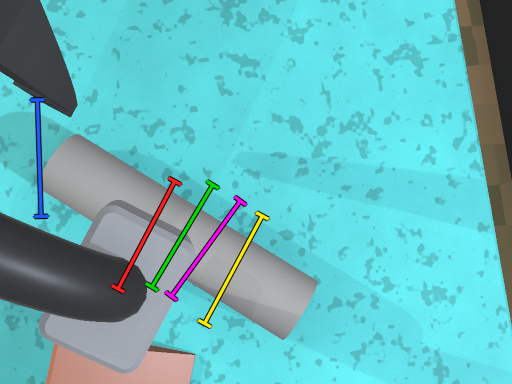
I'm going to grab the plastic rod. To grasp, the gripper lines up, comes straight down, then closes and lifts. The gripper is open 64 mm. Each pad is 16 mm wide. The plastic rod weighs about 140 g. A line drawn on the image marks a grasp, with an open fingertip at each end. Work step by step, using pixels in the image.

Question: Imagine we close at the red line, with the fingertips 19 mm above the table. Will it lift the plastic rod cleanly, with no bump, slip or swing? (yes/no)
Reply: Open fingertips: (118, 288) and (174, 181)
Way in: clear.
The fingers overlap it by 17 mm from their tips.
Width at the pads: 35 mm
Once gripped, the pads press on it about 5° from head-on.
Weight: about 140 g
Center of mass: (179, 235), 15 mm horizontally from the middle of where it's gripped
The pads can hold that.
Answer: yes
